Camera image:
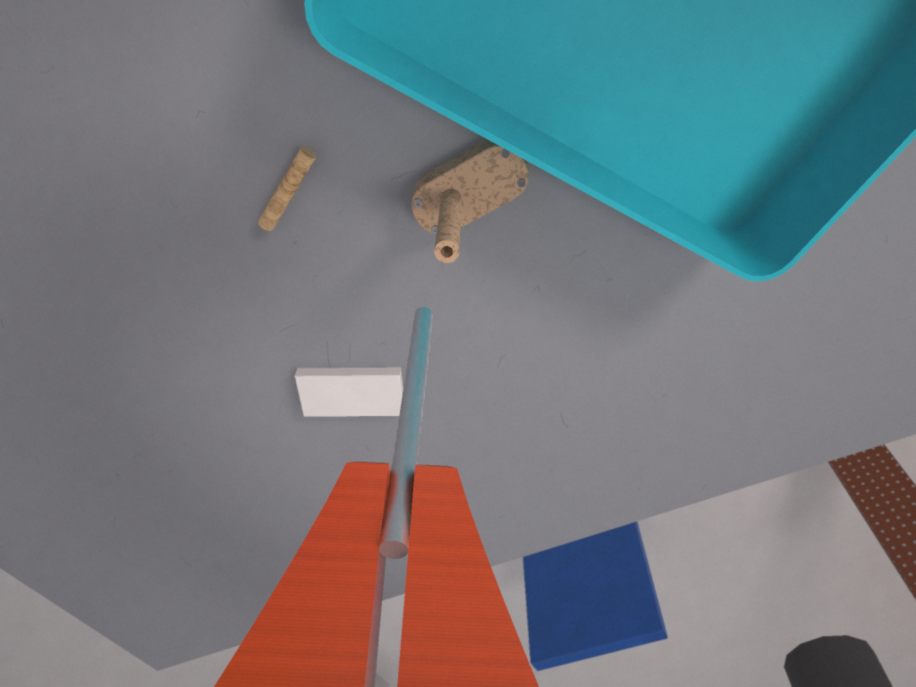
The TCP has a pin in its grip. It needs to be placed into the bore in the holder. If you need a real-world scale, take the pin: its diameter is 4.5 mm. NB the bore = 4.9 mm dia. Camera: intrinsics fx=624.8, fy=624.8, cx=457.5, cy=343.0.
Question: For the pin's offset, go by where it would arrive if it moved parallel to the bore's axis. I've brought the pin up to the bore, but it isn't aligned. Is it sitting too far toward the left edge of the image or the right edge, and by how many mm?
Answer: The left edge, 5 mm
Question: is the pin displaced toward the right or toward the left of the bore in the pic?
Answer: toward the left
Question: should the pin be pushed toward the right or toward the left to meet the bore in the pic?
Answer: toward the right
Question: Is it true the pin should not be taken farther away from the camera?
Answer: No
